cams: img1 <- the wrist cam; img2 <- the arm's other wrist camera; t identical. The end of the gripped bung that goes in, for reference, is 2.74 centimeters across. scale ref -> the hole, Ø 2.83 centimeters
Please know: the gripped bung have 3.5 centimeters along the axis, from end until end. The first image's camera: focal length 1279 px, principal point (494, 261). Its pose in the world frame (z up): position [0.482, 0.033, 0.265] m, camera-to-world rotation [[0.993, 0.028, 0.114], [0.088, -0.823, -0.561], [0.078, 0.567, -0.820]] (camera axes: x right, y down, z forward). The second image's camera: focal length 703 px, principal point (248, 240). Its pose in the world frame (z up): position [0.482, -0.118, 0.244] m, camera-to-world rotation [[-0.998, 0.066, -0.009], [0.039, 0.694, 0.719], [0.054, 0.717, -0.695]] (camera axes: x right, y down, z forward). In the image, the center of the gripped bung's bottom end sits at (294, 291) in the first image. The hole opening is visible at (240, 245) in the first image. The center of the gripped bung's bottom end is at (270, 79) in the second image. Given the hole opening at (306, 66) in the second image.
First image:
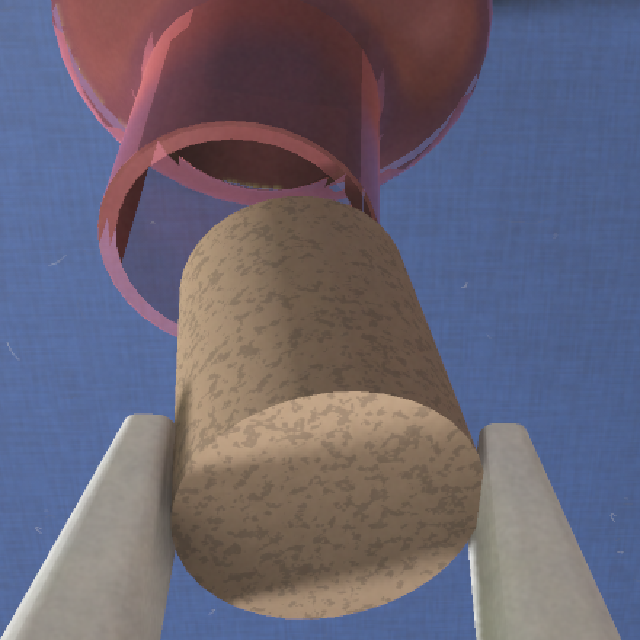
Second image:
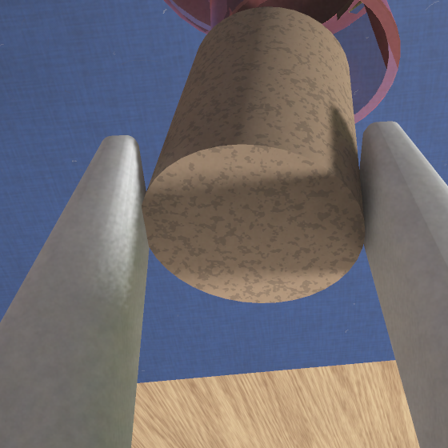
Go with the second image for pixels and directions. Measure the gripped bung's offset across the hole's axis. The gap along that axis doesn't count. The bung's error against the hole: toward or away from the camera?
Toward
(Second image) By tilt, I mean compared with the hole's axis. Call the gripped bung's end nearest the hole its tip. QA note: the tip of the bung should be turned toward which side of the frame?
Left
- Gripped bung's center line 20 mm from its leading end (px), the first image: (314, 405)
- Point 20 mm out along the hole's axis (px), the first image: (224, 352)
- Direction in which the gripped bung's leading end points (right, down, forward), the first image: [-0.22, -0.56, 0.80]
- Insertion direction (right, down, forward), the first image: [-0.08, -0.57, 0.82]
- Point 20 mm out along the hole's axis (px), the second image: (321, 137)
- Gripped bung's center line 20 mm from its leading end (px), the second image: (261, 157)
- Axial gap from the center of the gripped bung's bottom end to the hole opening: 6.2 mm
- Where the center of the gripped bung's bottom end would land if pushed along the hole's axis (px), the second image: (268, 58)
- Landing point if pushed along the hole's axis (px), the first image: (297, 260)
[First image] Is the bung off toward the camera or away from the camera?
away from the camera
